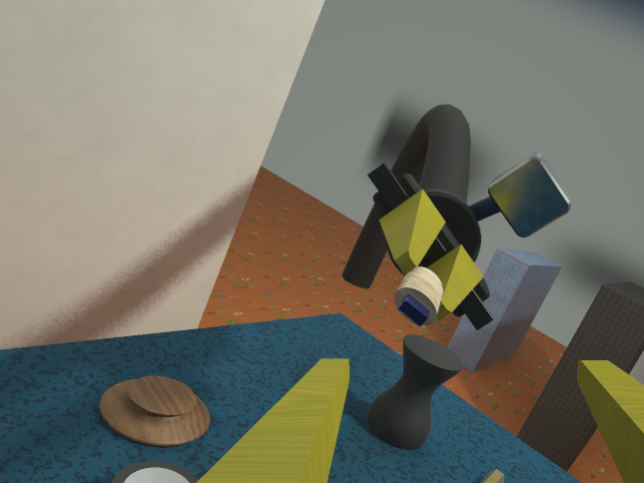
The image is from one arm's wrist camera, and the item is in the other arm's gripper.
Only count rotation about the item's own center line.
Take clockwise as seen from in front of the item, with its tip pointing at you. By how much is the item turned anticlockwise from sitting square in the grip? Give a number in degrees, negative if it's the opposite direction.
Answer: +15
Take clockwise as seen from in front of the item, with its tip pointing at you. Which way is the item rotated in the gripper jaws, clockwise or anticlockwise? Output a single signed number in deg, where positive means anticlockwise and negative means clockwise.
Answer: +15
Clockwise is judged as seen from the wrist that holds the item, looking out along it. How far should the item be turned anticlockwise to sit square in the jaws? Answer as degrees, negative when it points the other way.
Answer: +15
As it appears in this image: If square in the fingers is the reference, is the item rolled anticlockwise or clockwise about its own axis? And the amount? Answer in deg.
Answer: anticlockwise, 15°
